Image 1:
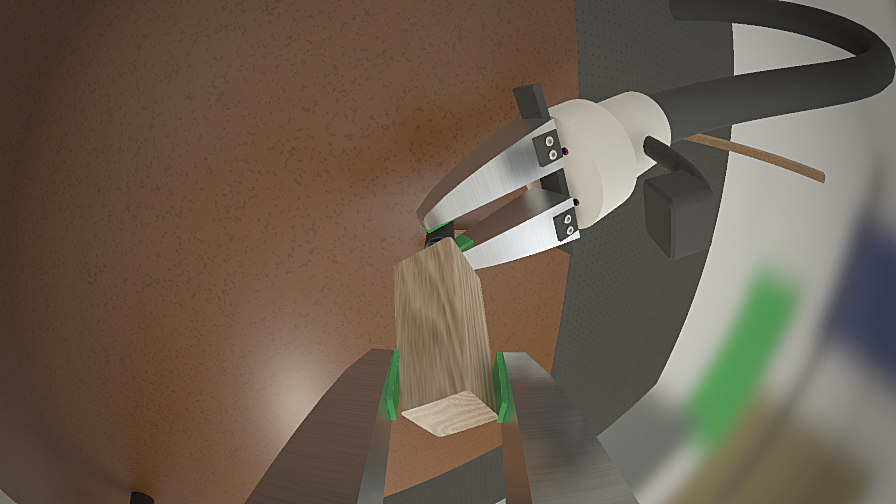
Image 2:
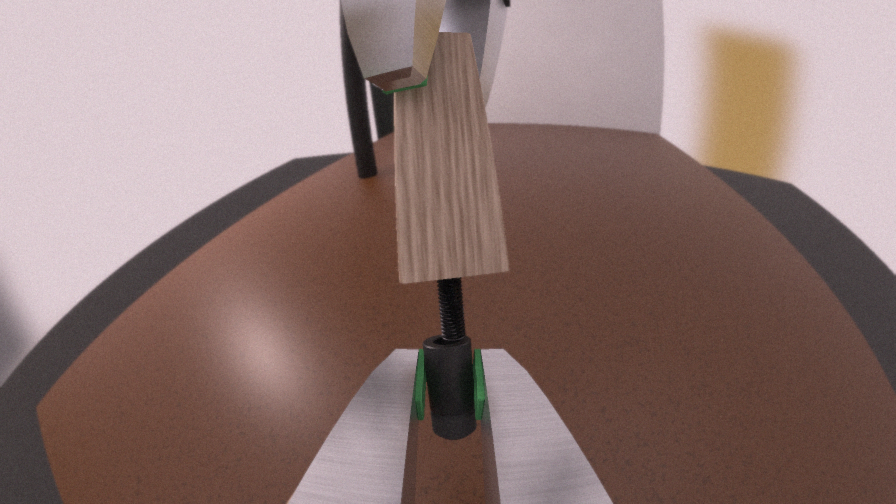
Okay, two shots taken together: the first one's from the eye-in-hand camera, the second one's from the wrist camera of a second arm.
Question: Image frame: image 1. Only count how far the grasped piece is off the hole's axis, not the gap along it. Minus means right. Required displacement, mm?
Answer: -2 mm
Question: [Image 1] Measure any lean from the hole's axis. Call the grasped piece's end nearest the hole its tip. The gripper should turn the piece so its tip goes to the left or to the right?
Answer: So the tip goes to the right.
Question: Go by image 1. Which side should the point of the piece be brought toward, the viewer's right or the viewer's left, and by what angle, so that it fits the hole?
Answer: The viewer's right, 6°
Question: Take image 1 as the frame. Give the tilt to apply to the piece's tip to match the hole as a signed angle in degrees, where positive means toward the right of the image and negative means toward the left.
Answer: +6°
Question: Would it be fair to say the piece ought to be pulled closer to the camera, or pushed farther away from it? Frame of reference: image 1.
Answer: pushed
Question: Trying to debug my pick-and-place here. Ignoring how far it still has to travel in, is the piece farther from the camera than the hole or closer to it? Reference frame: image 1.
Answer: Closer
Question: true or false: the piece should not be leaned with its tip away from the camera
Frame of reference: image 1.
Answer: true
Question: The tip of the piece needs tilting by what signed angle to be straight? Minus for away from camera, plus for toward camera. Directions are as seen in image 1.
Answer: +3°
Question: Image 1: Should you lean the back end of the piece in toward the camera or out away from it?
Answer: away
